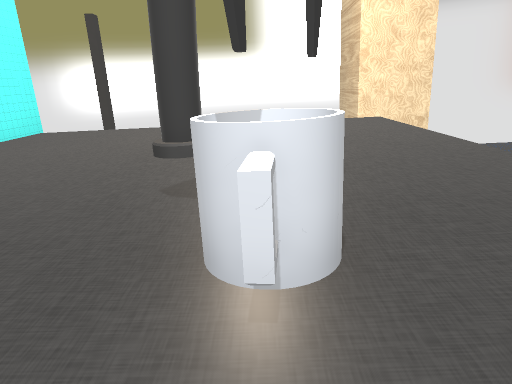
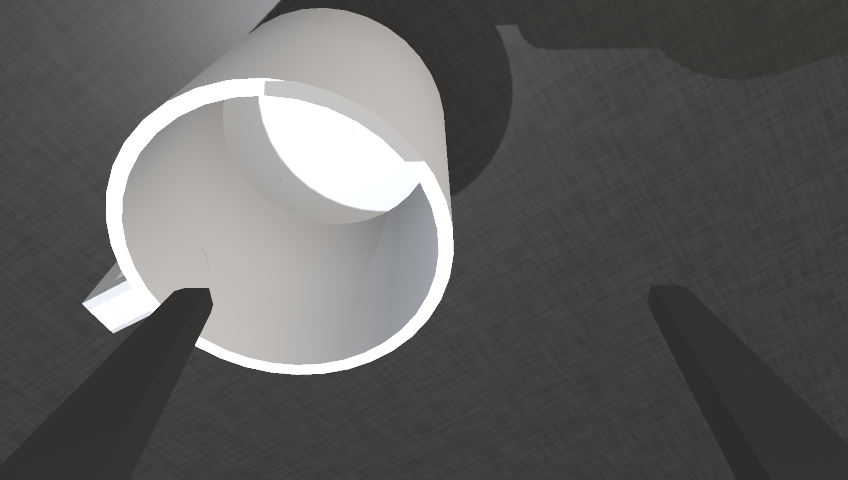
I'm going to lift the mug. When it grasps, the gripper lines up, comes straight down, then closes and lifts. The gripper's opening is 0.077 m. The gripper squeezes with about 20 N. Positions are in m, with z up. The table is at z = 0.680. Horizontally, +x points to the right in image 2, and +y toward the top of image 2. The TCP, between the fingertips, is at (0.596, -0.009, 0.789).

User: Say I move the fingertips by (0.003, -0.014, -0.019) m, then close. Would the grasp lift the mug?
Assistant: No.

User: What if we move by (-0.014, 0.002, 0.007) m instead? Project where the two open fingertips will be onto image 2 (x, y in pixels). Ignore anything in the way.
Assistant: (109, 312) and (576, 308)
